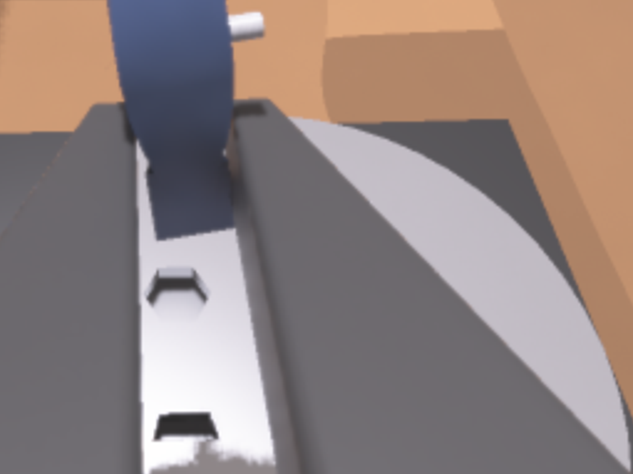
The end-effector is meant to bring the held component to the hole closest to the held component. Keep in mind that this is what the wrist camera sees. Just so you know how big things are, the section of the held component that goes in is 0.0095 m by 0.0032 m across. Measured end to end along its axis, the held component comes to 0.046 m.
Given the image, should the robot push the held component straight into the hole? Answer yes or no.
No. Tilt the held component's rear end 8 degrees right and 13 degrees towards the camera, pivoting on its tip. Turn it 5 degrees clockwise, as seen from its rear end. Then guide it straight in.
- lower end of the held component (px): (194, 226)
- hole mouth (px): (185, 426)
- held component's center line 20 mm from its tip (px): (175, 87)
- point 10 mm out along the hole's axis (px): (186, 401)
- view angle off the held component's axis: 47 degrees
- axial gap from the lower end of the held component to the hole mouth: 59.3 mm
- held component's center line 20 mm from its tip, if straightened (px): (199, 117)
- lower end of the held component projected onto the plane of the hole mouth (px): (184, 425)
